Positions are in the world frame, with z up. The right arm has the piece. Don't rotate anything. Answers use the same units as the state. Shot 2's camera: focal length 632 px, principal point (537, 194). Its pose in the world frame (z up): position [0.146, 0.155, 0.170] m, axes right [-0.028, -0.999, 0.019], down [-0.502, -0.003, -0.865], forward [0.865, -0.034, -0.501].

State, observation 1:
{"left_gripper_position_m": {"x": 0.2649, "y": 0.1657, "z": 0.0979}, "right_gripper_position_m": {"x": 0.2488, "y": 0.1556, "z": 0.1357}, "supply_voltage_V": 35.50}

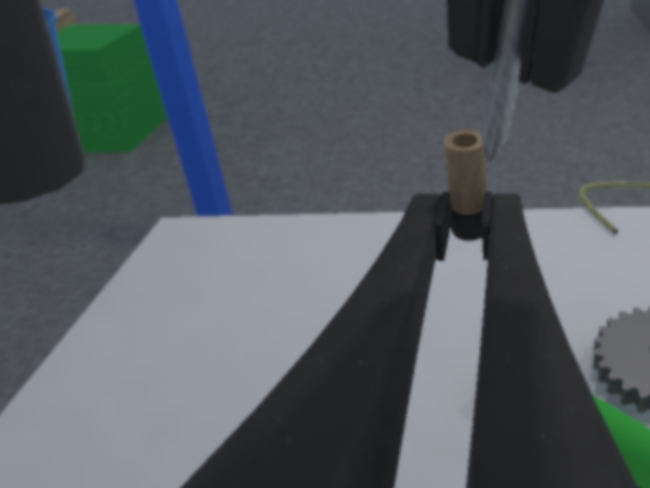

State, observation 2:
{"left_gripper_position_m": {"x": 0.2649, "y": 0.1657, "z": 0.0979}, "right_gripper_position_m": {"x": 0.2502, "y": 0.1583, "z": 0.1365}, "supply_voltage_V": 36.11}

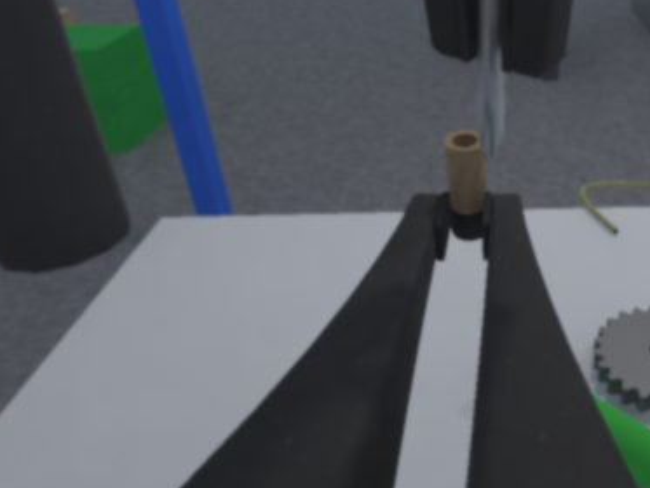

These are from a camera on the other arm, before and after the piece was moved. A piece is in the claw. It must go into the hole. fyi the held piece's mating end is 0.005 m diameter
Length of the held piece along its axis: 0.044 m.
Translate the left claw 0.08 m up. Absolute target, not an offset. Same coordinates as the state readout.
{"x": 0.2649, "y": 0.1657, "z": 0.1779}
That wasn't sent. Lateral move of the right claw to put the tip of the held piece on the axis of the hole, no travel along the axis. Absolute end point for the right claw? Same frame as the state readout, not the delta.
{"x": 0.2591, "y": 0.1636, "z": 0.1374}
